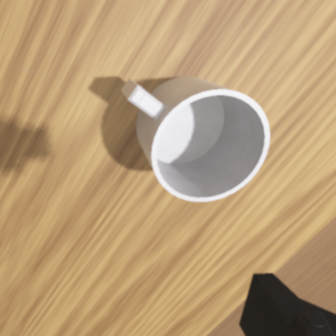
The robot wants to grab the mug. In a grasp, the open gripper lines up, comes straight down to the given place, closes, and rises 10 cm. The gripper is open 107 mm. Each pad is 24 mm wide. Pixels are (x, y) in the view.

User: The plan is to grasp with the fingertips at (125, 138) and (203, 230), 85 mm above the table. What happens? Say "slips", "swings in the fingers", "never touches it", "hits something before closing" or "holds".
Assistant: never touches it
